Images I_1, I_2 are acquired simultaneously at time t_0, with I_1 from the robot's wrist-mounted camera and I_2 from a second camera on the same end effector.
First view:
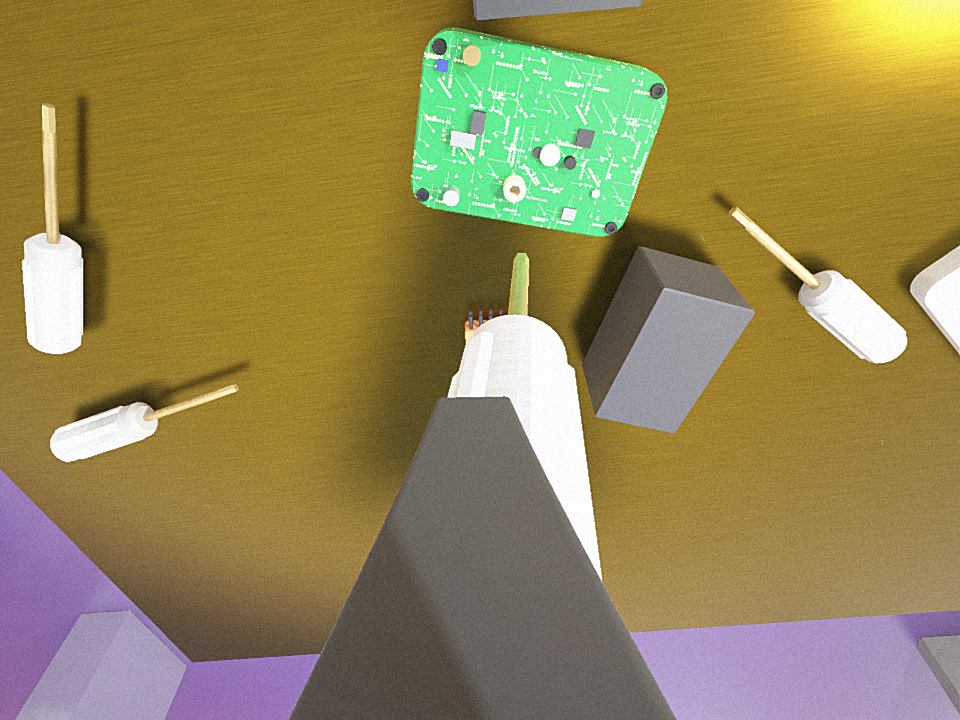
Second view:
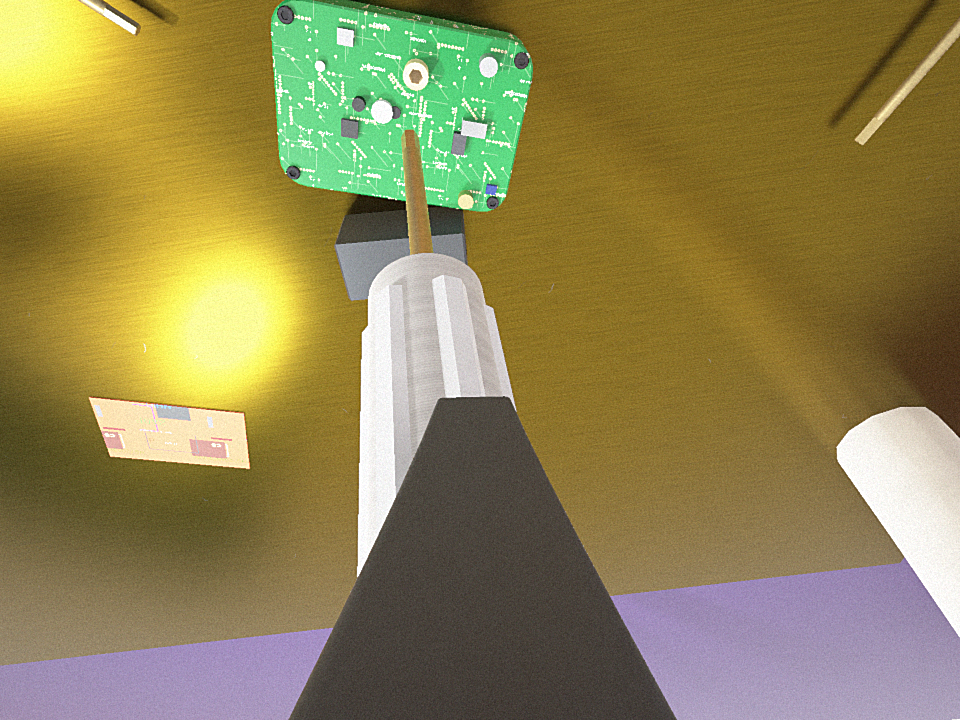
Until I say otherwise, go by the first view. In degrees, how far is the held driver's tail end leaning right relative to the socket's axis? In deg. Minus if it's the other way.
-4

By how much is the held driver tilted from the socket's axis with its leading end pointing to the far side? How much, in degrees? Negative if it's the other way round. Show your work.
Leading end at (521, 259)
50 mm back along its center line: (516, 329)
If it were straight, that would be at (534, 353)
The difference has a component of 25.5 px to the near side
At about 3.64 px/mm, that's 25.5 / 3.64 = 7.0 mm
Its tail end leans asin(7.0 / 50) = 8° that way, so its leading end points to the far side
=> 8

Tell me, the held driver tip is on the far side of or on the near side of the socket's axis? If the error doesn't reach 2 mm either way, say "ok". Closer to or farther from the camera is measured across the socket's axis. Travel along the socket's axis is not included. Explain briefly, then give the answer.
The first view: leading end at (521, 259), socket at (514, 191)
The second view: leading end at (409, 136), socket at (415, 76)
Let g be the gap along the axis, d the offset away from the first view's camera, and s the offset to the right in the first view
s ≈ -1.1 mm
In the first view it looks 19.9 mm out along the axis: 0.32 g + 0.95 d + 0.01 s = 19.9
In the second view it looks 14.0 mm out along the axis: 0.22 g - 0.88 d + 0.43 s = 14.0
Solving: g = 63.7 mm, d = -0.5 mm
=> ok
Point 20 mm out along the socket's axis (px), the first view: (517, 208)
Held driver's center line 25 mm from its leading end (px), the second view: (414, 185)
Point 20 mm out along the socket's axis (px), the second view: (413, 91)
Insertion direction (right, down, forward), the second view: [-0.05, -0.65, 0.76]
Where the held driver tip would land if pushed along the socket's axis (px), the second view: (419, 77)
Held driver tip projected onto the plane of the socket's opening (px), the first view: (511, 190)
